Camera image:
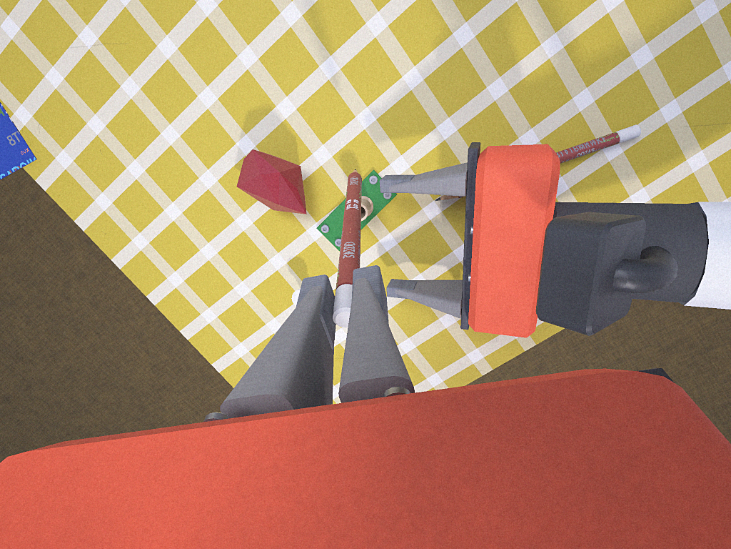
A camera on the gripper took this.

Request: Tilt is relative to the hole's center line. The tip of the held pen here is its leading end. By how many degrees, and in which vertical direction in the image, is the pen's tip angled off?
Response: 17° up

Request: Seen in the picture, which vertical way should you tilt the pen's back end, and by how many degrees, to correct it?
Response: Up, 17°

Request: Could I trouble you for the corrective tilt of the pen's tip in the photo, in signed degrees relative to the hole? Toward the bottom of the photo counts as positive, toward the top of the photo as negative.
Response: +17°

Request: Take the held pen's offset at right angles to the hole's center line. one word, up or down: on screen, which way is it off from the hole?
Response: up

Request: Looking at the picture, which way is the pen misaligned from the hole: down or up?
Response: Up

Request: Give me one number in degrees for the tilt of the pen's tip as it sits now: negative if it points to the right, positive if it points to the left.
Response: +4°

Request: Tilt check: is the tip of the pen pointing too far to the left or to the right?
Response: left
